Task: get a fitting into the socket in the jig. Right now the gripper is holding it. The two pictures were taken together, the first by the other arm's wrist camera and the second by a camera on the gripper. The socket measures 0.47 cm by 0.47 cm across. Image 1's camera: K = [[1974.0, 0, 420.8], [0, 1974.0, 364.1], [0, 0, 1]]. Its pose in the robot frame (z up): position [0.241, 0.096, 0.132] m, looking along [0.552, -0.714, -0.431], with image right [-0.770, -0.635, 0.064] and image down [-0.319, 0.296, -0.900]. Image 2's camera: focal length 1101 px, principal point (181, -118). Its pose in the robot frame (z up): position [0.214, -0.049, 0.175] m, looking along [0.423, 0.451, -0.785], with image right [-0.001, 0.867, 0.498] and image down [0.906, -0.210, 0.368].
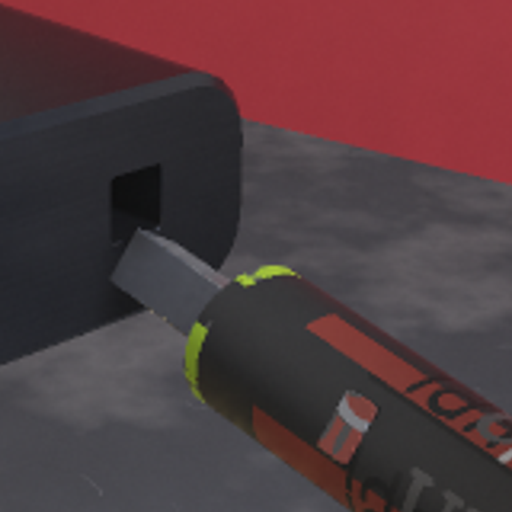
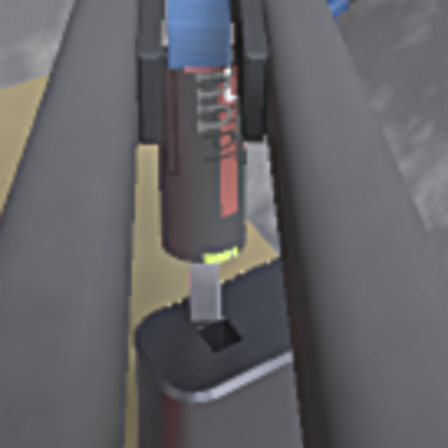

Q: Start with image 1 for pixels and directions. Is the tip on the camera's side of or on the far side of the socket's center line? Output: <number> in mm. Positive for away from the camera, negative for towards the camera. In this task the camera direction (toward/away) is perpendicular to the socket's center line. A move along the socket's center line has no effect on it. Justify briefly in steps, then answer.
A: Image 1: tip at (141, 260), socket at (136, 203)
Image 2: tip at (205, 311), socket at (219, 334)
Let g be the gap along the axis, d the offset away from image 1's camera, and s the offset downward in image 1
s ≈ 3.4 mm
In image 1 it looks 1.7 mm out along the axis: 0.73 g + 0.68 d - 0.01 s = 1.7
In image 2 it looks -2.1 mm across the axis (right is positive): -1.0 d - 0.04 s = -2.1
Solving: g = 0.5 mm, d = 2.0 mm
Answer: 2.0

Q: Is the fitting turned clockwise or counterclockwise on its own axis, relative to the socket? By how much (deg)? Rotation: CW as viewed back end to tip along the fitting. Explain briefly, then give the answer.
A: Across its tip, its midline runs from (126, 286) to (155, 234)
Matched to the socket, that would run from (137, 286) to (144, 234)
So it's rolled about 29° clockwise
Answer: Clockwise, 29 degrees

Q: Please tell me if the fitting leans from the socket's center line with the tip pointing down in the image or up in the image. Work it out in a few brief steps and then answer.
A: Tip at (141, 260)
30 mm back along its center line: (458, 484)
If it were straight, that would be at (488, 406)
The difference has a component of 84.1 px down in the image
At about 16.67 px/mm, that's 84.1 / 16.67 = 5.0 mm
Its back end leans asin(5.0 / 30) = 10° that way, so its tip points up in the image
Answer: Up
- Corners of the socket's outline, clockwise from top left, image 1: (110, 179), (161, 163), (161, 227), (110, 244)
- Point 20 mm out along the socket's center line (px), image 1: (359, 292)
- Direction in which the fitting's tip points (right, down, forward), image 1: [-0.71, -0.48, 0.52]
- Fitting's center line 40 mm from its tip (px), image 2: (198, 43)
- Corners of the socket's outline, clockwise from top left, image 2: (196, 329), (225, 315), (243, 339), (214, 353)
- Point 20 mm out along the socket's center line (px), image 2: (222, 219)
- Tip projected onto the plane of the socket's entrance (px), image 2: (205, 314)
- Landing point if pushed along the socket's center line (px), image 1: (135, 258)

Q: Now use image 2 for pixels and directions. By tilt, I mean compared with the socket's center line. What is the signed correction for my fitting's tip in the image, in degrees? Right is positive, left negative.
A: -2°

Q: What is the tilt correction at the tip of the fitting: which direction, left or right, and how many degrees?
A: Left, 2°

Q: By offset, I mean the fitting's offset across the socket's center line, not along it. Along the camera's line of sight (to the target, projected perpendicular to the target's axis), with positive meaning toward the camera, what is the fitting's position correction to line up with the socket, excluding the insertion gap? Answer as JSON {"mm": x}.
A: {"mm": 3.4}

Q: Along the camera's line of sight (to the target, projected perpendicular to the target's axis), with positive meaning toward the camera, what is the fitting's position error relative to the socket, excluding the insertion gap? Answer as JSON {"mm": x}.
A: {"mm": -3.4}
